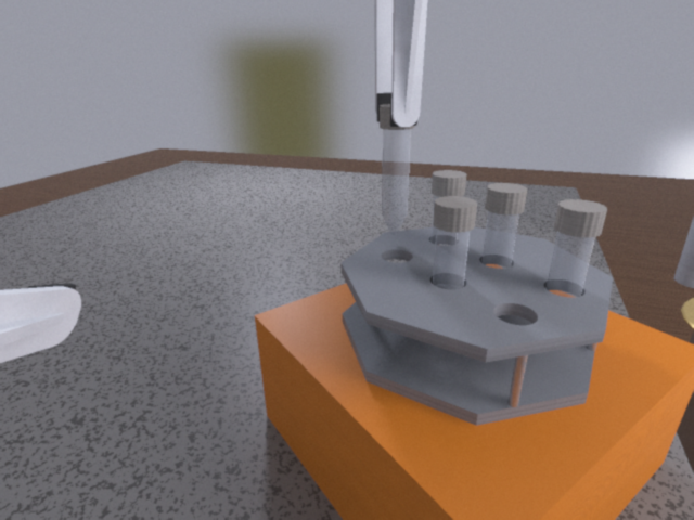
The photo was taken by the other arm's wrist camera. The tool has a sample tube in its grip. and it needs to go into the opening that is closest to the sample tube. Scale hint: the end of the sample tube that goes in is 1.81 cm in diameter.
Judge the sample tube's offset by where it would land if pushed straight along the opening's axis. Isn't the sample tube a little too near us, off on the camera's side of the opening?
No
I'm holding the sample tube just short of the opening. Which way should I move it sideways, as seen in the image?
Right.
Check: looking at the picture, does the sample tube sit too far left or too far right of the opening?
Too far left
